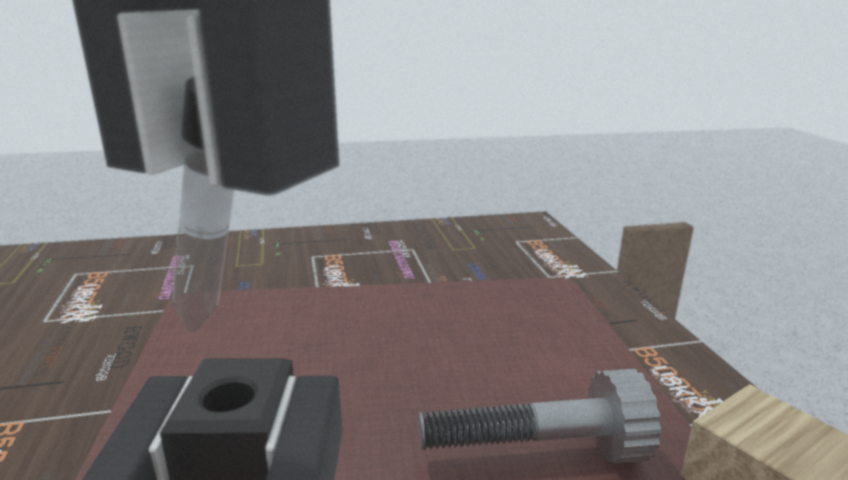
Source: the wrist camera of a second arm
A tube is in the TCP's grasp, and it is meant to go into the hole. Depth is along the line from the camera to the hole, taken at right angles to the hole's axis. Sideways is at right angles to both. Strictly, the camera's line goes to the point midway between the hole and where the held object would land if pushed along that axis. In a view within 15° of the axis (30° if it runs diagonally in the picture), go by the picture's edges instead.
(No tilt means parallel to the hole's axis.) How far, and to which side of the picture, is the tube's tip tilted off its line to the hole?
11° to the left
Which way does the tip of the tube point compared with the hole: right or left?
Left
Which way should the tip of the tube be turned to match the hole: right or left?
Right
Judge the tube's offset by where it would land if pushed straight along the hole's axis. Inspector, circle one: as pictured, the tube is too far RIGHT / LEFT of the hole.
Left
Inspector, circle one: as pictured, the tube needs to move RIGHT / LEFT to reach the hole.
Right
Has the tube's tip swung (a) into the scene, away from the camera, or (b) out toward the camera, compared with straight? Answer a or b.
a
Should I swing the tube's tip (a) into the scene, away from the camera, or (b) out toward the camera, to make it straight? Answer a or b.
b
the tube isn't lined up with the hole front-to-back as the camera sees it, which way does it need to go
back, away from the camera
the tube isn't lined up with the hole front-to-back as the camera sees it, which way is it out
forward, toward the camera
